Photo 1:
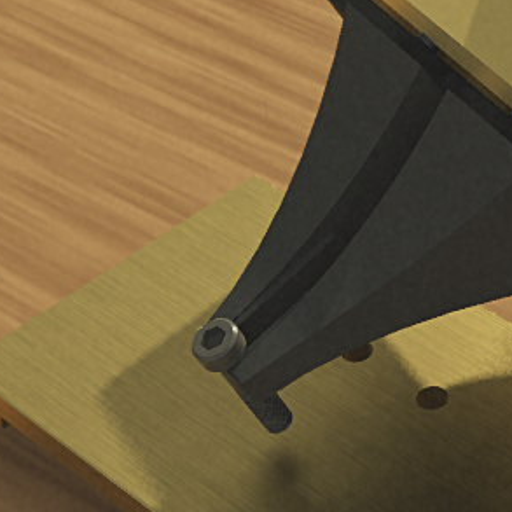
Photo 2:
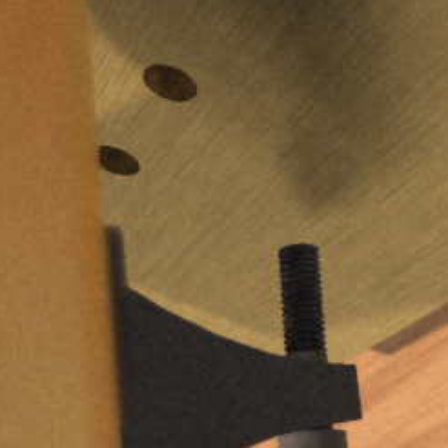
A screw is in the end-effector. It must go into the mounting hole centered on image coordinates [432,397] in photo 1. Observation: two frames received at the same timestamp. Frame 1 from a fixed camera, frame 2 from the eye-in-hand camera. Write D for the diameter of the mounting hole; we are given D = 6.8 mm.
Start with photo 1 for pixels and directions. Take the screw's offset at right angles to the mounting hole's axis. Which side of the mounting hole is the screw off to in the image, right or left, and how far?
Left, 30.5 mm
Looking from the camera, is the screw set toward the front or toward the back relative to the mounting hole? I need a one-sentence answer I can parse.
It is set toward the front.
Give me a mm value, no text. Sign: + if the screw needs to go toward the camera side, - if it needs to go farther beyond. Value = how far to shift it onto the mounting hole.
-4.5
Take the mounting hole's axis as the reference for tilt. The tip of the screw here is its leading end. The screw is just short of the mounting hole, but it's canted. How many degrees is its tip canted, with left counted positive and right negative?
-18°
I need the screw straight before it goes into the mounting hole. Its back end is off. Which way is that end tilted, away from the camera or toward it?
Toward the camera.
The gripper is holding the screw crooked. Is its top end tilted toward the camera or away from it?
toward
